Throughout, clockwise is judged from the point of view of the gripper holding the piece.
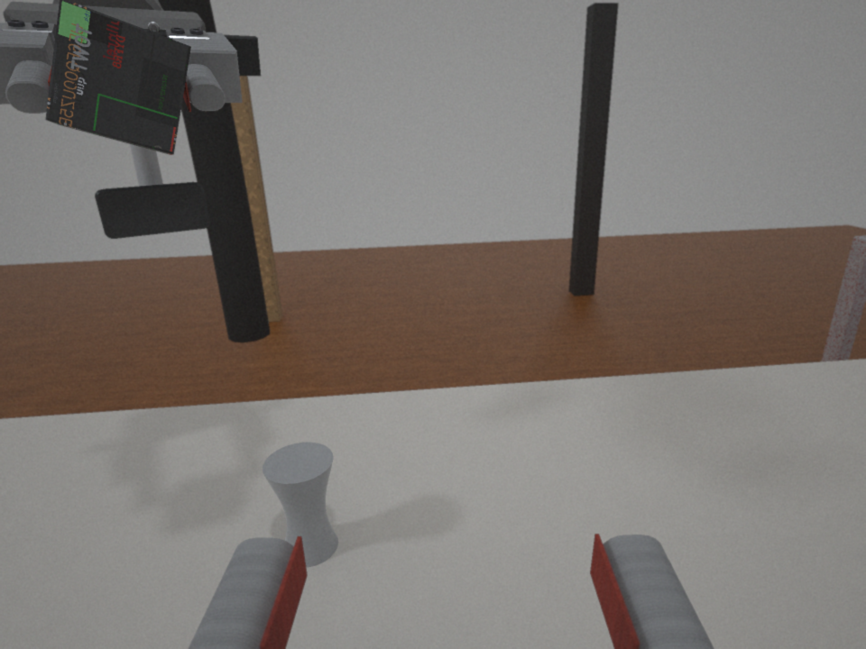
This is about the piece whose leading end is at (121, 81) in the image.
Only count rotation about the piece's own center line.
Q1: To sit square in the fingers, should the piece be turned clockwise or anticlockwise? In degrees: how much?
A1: 19.3 deg clockwise
